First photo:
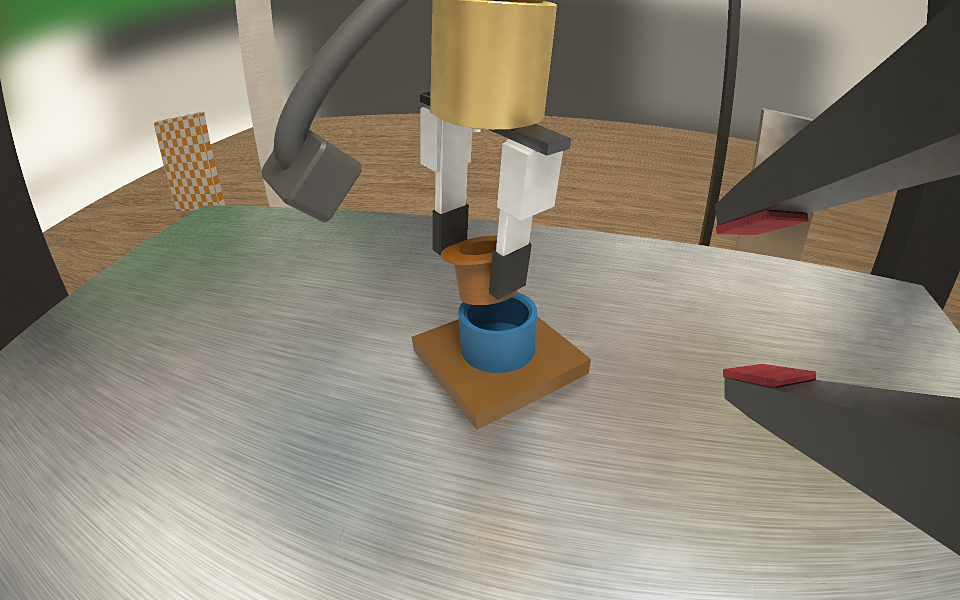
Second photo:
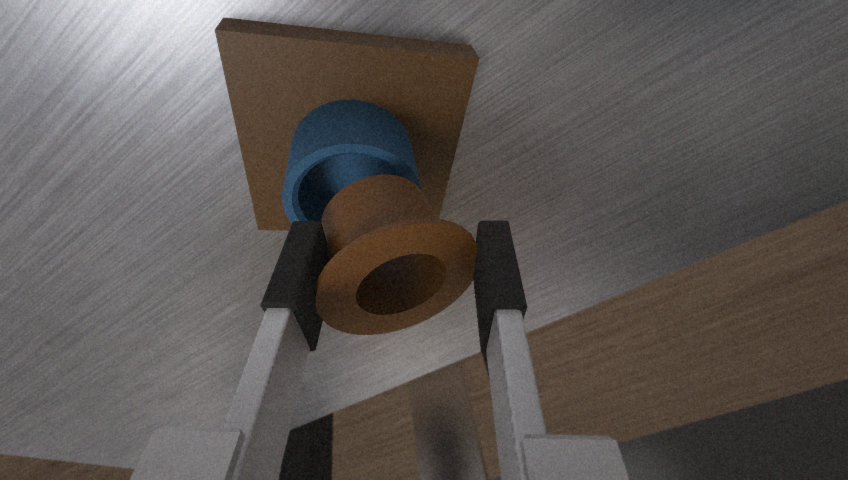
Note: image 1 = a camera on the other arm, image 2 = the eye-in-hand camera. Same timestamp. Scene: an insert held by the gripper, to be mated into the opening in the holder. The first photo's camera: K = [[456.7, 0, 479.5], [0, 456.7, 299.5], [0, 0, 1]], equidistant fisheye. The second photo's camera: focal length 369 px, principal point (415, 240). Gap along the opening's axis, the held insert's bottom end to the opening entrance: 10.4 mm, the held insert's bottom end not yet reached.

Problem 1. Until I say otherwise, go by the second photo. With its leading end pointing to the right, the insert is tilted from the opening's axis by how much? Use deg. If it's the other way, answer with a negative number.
-12

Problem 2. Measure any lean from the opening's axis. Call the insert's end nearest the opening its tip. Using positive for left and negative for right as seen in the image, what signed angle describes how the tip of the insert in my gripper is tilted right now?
12°

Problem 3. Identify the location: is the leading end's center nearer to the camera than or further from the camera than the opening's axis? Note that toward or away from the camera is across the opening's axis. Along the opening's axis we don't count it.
nearer

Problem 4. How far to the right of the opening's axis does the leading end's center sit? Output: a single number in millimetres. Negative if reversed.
7

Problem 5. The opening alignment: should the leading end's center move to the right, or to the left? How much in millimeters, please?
left, 7 mm
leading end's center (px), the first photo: (488, 292)
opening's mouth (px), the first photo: (497, 310)
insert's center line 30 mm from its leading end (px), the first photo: (482, 248)
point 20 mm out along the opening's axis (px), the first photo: (497, 283)
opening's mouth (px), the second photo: (354, 204)
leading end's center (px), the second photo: (375, 219)
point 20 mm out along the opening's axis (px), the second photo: (355, 242)
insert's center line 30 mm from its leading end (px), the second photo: (401, 284)
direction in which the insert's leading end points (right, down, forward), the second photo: [-0.33, -0.70, 0.64]
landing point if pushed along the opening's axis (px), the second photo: (374, 200)
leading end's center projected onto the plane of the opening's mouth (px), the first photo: (489, 306)

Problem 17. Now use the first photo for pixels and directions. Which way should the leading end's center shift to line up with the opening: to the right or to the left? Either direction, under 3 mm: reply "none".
right

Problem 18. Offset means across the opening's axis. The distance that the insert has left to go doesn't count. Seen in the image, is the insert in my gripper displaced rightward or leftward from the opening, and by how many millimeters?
Leftward, 6 mm
